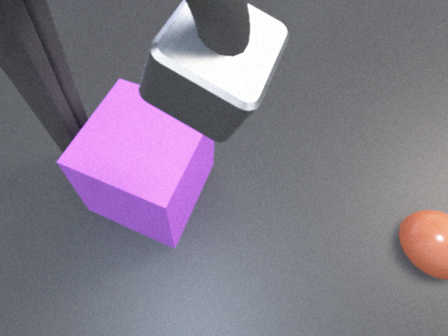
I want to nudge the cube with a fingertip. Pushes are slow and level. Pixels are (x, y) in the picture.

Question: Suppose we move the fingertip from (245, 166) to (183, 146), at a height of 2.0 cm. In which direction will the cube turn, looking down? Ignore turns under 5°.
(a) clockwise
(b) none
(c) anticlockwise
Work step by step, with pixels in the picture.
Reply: In the picture, it goes mostly left.
The center of mass is at (147, 163). Projected to the push's height, it's at (148, 169).
The push's line passes above the center of mass.
Pushing left, above the center of mass, turns it counterclockwise.
Answer: c
